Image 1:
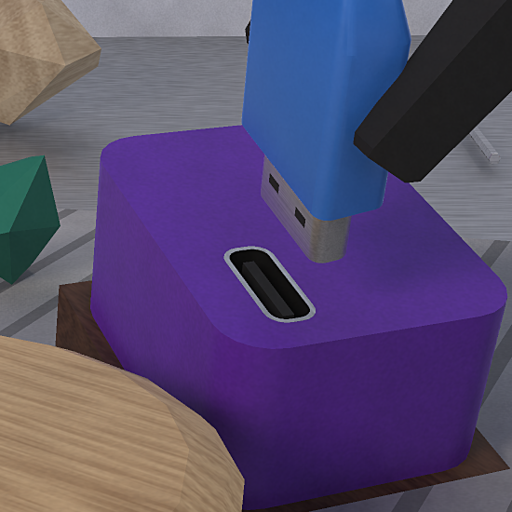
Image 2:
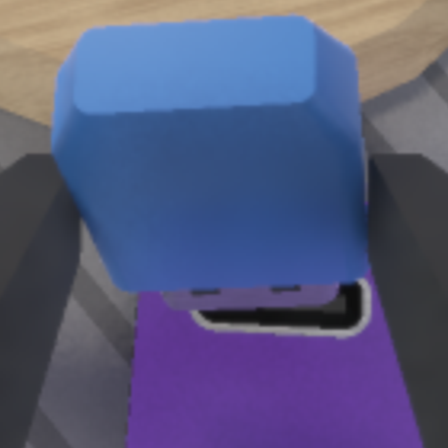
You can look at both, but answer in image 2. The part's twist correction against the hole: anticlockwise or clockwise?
The twist correction is clockwise.

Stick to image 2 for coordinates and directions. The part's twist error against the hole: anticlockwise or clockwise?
The twist error is anticlockwise.

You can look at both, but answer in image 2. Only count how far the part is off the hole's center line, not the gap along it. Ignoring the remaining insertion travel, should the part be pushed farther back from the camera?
Yes.

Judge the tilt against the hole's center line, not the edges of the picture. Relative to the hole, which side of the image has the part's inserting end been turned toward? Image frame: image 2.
Right

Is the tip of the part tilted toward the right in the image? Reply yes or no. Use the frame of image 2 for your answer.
yes

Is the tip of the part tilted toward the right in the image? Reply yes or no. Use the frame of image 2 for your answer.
yes

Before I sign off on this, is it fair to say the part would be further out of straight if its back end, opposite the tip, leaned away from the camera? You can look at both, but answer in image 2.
Yes

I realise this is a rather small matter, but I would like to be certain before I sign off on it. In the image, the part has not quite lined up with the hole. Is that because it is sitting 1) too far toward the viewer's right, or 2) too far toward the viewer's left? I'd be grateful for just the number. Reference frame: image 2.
2
